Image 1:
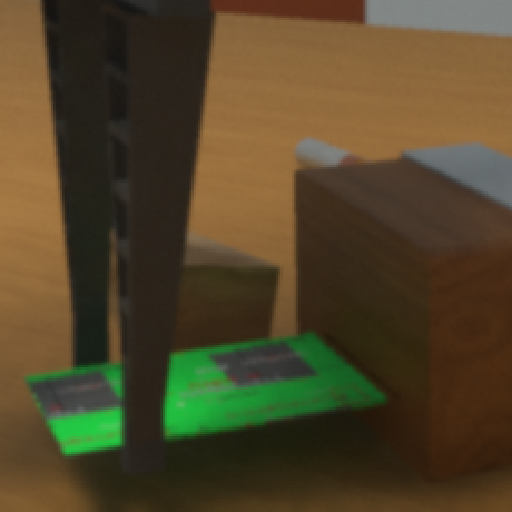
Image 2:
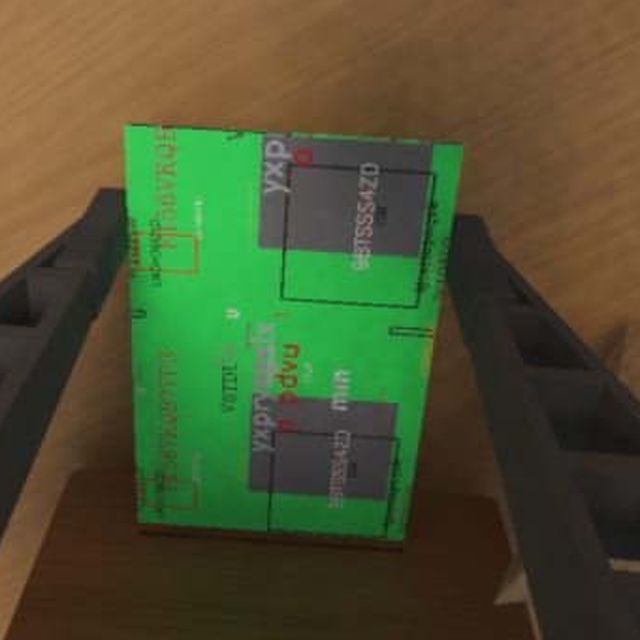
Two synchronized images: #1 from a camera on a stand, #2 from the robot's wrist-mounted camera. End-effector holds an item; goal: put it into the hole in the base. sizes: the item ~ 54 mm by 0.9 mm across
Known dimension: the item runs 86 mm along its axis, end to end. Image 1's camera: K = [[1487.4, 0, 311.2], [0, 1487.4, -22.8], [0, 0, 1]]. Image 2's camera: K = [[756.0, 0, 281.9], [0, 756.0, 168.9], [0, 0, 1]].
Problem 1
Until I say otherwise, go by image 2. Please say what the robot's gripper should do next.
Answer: It's lined up and straight, so push it straight in.
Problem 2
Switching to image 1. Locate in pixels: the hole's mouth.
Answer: [359, 363]
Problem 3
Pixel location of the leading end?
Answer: [348, 365]
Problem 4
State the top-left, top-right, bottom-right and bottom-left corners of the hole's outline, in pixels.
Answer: [324, 331], [398, 394], [398, 399], [324, 335]
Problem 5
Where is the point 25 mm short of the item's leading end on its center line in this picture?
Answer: [264, 378]
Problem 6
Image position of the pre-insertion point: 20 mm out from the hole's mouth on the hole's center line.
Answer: [292, 374]
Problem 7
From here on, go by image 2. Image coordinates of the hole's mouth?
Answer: [269, 541]
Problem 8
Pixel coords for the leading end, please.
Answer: [270, 530]
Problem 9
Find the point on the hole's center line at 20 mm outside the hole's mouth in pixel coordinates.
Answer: [273, 466]
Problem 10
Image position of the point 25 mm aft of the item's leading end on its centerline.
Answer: [276, 433]
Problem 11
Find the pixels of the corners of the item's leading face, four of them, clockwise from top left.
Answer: [145, 519], [396, 537], [396, 540], [144, 522]
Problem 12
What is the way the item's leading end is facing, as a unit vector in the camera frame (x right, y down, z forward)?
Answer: [-0.05, 0.92, 0.39]
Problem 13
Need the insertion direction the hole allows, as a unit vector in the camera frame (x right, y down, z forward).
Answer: [-0.05, 0.92, 0.38]
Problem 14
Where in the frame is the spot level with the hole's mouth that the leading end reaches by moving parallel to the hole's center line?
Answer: [269, 541]
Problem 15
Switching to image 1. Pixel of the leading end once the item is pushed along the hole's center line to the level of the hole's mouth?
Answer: [359, 363]
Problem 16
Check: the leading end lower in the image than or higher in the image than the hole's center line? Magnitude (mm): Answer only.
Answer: 0.1 mm higher
